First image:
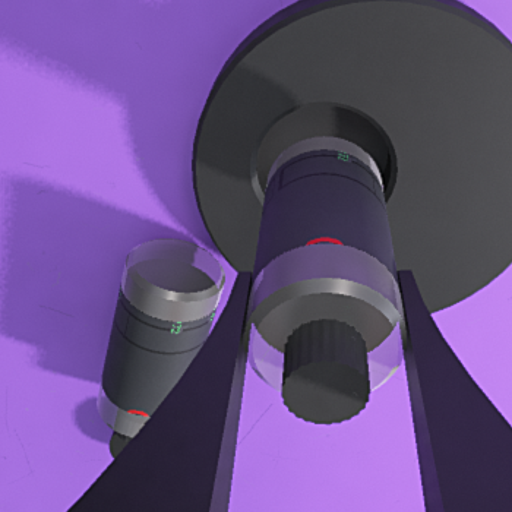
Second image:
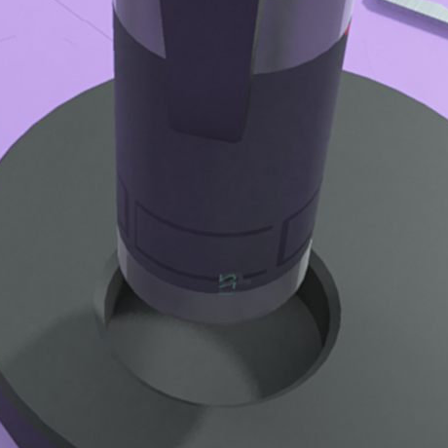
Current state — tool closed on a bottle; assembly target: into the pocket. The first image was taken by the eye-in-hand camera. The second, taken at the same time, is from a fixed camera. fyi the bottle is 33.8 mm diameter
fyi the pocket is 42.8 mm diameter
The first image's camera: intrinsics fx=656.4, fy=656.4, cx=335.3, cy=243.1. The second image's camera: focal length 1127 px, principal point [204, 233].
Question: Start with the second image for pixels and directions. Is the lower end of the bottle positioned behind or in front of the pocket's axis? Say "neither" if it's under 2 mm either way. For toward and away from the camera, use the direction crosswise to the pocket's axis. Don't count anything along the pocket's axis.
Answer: neither
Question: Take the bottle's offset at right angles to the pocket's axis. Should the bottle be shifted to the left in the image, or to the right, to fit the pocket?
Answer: It should be shifted to the right.
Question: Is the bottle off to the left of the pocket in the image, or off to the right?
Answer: It's off to the left.
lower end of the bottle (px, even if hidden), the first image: [324, 186]
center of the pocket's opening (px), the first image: [323, 172]
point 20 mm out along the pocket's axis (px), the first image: [324, 203]
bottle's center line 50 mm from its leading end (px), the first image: [325, 287]
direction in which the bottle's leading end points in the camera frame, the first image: [-0.02, -0.54, 0.84]
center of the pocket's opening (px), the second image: [217, 302]
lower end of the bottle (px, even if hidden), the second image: [212, 255]
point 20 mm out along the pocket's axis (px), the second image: [223, 232]
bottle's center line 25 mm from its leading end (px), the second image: [220, 157]
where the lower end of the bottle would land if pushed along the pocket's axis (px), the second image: [209, 300]
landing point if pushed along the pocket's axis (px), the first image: [324, 167]
